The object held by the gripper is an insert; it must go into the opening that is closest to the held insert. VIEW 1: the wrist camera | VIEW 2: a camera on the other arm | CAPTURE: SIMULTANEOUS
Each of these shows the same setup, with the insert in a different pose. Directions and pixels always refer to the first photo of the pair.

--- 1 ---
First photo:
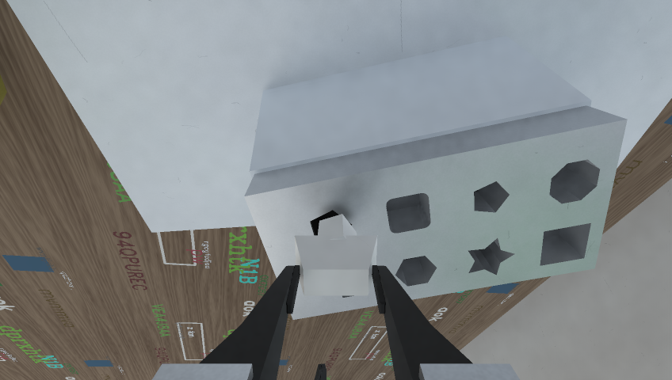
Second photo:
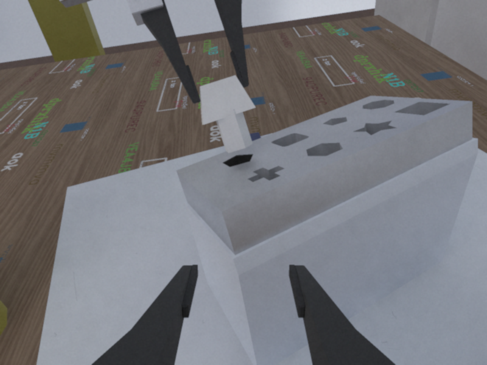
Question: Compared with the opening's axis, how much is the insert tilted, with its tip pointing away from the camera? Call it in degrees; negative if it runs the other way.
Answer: +11
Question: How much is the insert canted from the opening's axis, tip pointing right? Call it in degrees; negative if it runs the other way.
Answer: +1
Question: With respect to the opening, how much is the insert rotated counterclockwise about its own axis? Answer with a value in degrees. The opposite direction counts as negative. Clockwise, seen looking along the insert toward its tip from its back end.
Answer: -12
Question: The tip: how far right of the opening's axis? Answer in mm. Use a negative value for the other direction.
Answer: +2.5
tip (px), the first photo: (336, 230)

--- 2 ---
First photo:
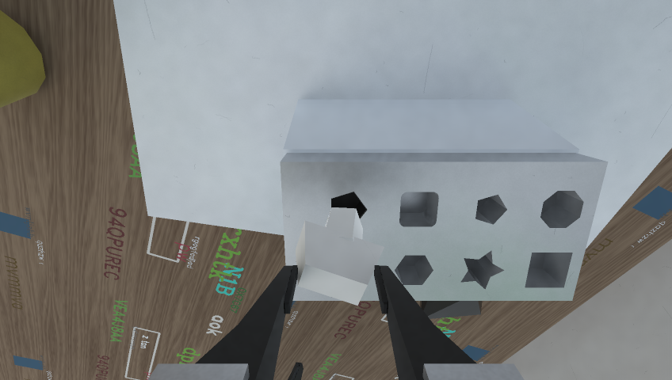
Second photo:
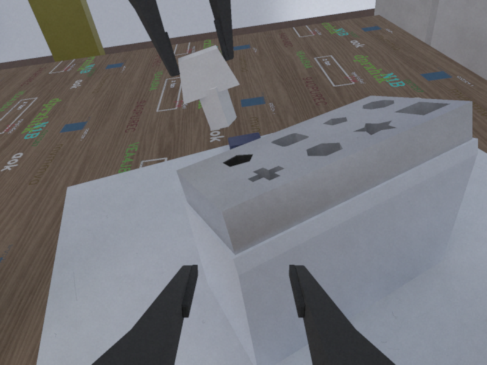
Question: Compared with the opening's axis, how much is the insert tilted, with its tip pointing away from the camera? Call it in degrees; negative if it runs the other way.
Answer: -7
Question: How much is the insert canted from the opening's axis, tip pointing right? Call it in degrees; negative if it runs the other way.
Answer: +7
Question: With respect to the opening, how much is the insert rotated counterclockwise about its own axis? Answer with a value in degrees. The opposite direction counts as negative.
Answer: -18
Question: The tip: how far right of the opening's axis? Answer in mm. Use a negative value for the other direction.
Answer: -2.1
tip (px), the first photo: (343, 221)

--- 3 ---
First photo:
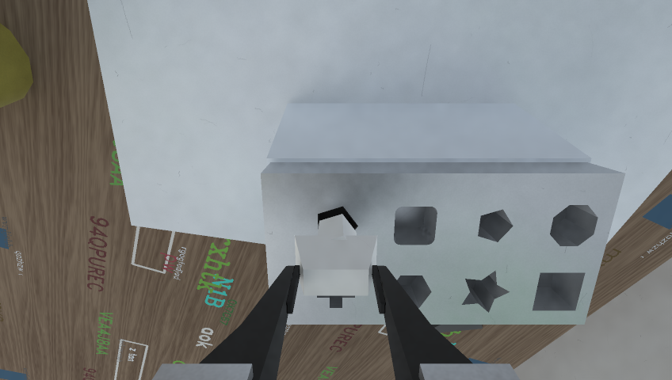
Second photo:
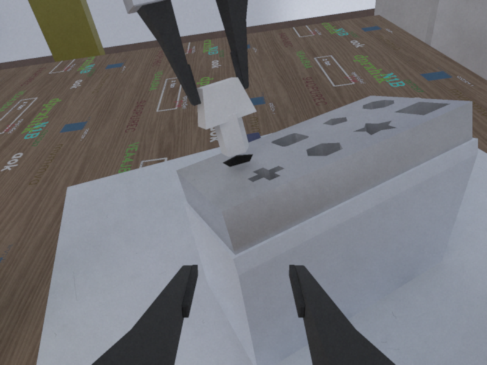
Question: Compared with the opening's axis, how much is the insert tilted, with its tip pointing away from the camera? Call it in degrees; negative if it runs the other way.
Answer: 0
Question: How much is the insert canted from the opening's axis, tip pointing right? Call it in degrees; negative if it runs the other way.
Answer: 0
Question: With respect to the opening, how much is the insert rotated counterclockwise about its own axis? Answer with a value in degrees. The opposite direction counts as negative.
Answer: 0
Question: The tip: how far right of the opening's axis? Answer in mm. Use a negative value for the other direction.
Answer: 0.0
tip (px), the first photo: (335, 230)
